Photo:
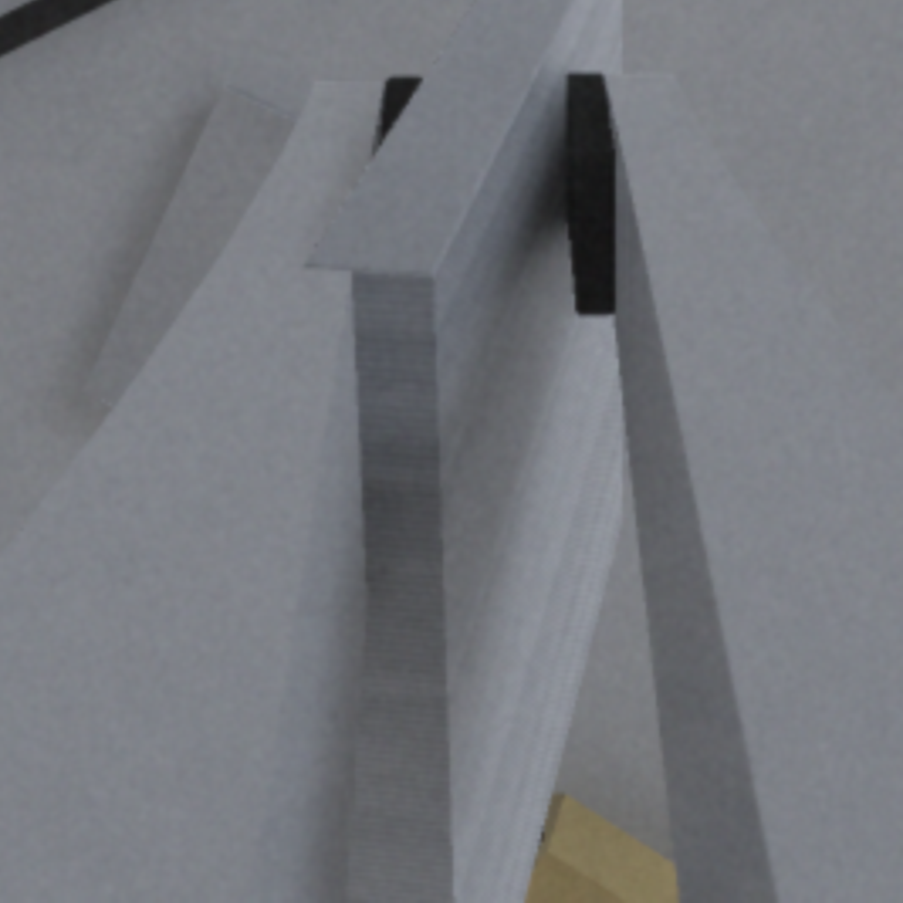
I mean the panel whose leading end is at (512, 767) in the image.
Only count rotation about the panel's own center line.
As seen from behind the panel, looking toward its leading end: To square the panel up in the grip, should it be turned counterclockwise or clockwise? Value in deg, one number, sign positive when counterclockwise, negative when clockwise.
11
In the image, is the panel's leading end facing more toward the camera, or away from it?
away
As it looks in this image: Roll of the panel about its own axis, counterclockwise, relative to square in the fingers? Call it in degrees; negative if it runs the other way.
-11
